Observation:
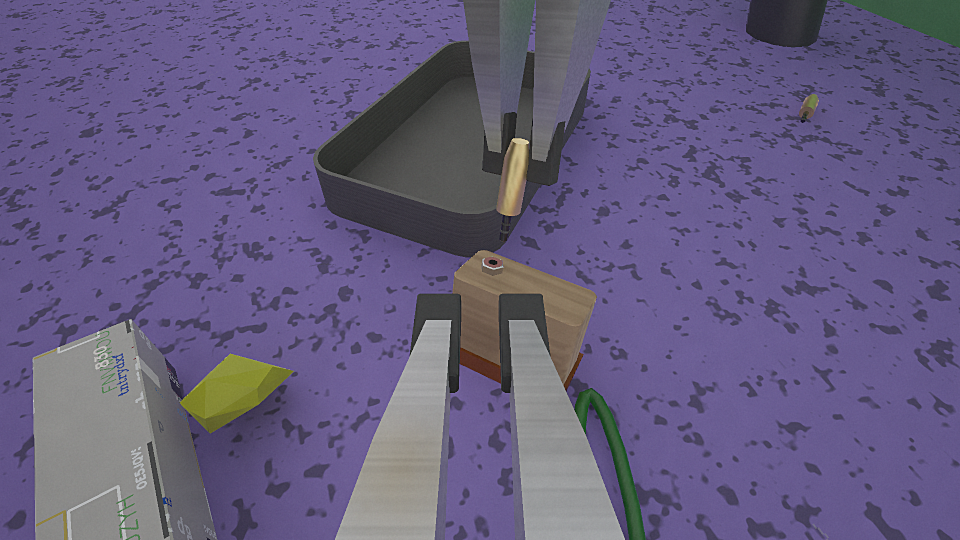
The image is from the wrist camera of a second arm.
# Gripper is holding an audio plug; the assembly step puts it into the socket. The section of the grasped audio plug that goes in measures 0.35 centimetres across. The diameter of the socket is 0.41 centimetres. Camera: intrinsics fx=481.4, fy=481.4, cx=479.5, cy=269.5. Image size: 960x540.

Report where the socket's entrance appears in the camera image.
(492, 262)
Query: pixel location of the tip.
(503, 240)
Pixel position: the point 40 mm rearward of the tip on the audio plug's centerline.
(519, 147)
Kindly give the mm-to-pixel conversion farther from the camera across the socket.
1.3
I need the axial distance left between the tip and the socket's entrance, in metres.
0.012 m
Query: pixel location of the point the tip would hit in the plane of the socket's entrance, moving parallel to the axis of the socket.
(499, 263)
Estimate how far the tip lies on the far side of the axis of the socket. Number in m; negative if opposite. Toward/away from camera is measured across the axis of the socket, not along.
0.000
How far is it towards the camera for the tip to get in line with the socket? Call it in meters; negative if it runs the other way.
0.000
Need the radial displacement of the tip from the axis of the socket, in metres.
0.003 m
